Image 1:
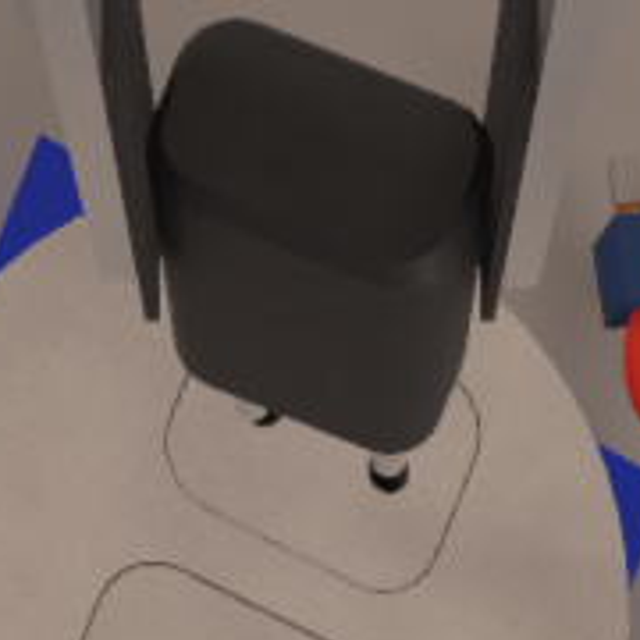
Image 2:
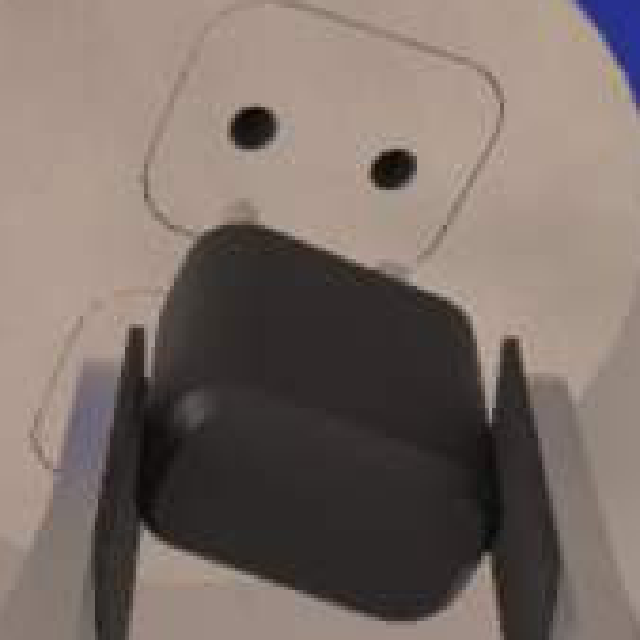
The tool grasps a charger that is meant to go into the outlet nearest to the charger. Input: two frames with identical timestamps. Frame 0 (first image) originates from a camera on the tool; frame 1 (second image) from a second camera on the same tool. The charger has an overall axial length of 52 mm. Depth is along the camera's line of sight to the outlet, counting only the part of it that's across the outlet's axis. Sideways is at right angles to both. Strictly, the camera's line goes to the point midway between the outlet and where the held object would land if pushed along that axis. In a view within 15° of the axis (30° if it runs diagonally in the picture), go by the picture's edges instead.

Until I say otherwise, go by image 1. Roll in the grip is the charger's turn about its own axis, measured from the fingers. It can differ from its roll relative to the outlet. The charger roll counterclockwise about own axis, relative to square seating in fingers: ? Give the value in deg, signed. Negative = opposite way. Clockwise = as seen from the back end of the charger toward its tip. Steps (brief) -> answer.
Across its tip, its midline runs from x=236, y=400 to x=403, y=467
Square in the fingers, that would run from x=229, y=433 to x=410, y=433
So it's rolled about 22° clockwise
=> -22
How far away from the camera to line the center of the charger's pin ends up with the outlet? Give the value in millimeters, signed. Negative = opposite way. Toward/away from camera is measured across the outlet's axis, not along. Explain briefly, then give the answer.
Image 1: tip at x=320, y=433, outlet at x=326, y=438
Image 2: tip at x=315, y=245, outlet at x=324, y=149
Let g be the gap along the axis, d the offset away from image 1's camera, and s the offset to the right in image 1
s ≈ -0.9 mm
In image 1 it looks 0.0 mm out along the axis: 0.43 g + 0.9 d = 0.0
In image 2 it looks 9.6 mm out along the axis: 0.55 g - 0.54 d + 0.64 s = 9.6
Solving: g = 12.6 mm, d = -6.0 mm
=> 6.0
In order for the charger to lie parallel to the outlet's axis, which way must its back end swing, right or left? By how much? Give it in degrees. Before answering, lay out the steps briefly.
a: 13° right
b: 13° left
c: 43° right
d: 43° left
Tip at x=320, y=433
50 mm back along its center line: x=320, y=158
If it were straight, that would be at x=427, y=217
The difference has a component of 124.3 px left
At about 10.76 px/mm, that's 124.3 / 10.76 = 11.6 mm
Its back end leans asin(11.6 / 50) = 13° that way, so its tip points right
=> a
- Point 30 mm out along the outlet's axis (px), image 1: x=380, y=330
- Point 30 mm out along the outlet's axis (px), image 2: x=385, y=293
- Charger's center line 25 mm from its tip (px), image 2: x=317, y=360
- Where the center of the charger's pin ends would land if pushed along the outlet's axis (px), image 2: x=293, y=187
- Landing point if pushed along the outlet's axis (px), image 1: x=300, y=473
